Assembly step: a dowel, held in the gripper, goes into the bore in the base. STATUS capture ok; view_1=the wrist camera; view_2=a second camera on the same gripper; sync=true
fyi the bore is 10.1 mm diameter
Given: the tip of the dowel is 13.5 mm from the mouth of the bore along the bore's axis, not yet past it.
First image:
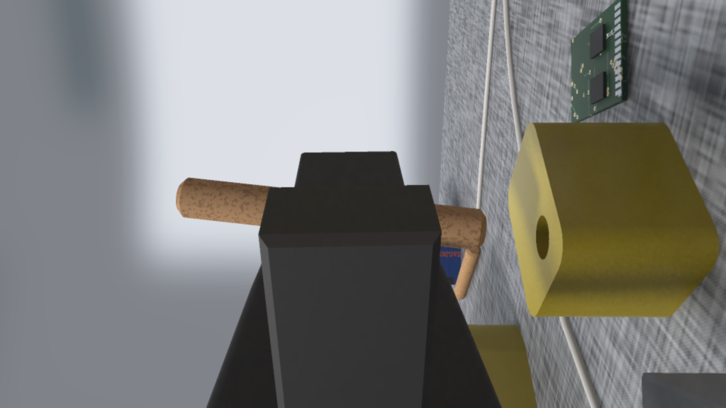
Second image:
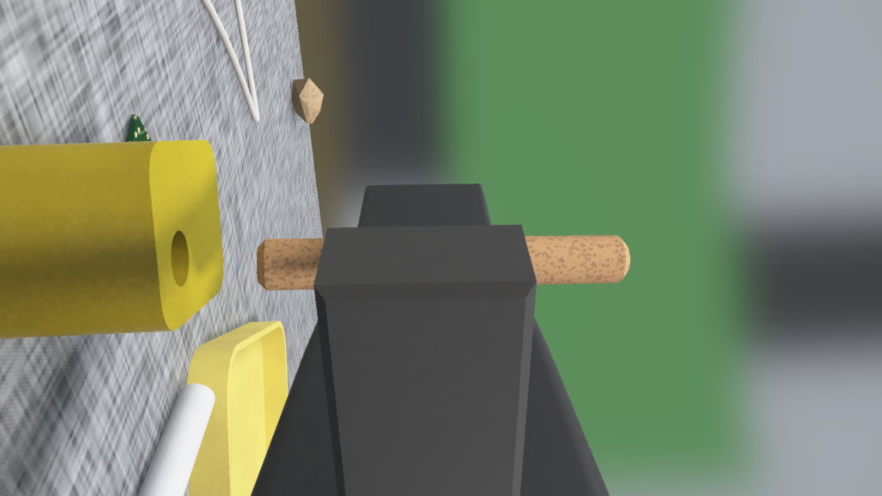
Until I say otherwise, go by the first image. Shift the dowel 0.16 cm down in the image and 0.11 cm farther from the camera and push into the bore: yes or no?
No. Swing the dowel's tail end 6° down in the image, pivoting on its tip. Then make that move, and slide it straight in.
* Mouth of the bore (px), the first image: [542, 237]
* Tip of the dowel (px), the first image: [483, 230]
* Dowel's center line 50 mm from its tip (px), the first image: [266, 206]
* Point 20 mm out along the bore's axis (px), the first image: [454, 237]
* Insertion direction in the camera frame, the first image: [1.00, 0.00, -0.01]
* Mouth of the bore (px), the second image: [180, 258]
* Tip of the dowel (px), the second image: [258, 264]
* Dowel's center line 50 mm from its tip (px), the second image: [524, 260]
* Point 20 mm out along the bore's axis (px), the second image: [293, 254]
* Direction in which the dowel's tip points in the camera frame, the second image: [-0.99, 0.01, -0.16]
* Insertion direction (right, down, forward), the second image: [-1.00, 0.04, -0.06]
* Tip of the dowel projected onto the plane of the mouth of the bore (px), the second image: [182, 267]
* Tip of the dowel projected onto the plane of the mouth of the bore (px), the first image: [543, 230]
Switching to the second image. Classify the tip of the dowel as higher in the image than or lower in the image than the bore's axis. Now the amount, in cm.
Lower, 0.17 cm
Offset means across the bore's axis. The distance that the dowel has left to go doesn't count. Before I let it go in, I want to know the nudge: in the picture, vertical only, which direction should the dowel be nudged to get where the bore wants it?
Up
